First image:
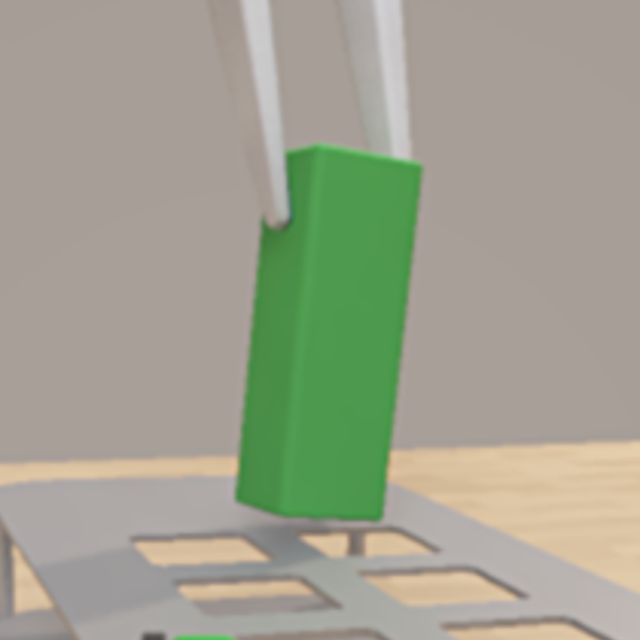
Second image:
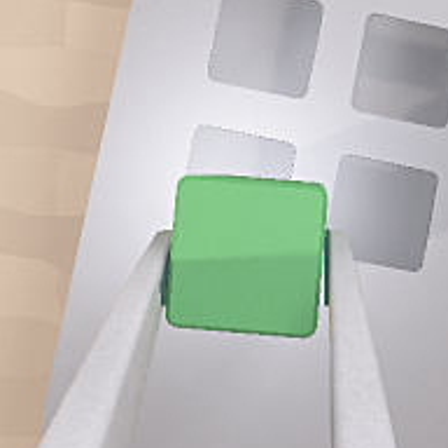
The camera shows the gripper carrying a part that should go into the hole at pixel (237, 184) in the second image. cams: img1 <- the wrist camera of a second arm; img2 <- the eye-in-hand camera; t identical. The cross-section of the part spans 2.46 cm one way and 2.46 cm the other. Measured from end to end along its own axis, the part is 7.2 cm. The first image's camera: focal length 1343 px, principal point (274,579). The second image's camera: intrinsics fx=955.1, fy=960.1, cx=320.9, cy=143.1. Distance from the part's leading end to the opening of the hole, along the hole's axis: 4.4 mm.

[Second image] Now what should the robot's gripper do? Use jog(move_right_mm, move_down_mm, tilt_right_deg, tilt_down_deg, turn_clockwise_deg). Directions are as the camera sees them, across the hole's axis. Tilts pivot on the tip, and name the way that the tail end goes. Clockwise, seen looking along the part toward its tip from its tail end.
jog(-7.9, -11.1, 6, -3, 6)

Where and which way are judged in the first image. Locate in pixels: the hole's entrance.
(366,540)

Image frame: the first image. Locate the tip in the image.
(307,512)

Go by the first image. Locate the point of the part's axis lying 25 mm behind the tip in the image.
(319,393)

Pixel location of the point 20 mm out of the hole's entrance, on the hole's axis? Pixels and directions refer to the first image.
(371,444)

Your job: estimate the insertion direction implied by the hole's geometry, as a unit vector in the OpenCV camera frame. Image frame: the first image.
[-0.04, 0.97, 0.25]

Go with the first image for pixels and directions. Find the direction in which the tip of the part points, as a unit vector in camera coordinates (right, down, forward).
[-0.10, 0.98, 0.15]

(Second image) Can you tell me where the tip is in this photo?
(270,231)

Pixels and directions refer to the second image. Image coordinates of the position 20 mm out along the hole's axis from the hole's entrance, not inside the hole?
(238,180)

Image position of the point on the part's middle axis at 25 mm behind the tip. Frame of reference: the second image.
(264,237)

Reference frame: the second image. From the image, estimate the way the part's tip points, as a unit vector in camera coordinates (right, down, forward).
[0.00, 0.03, 1.00]

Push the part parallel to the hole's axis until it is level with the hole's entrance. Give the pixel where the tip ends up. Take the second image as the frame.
(269,230)

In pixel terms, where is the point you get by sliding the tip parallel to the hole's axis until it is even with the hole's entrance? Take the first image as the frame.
(306,532)
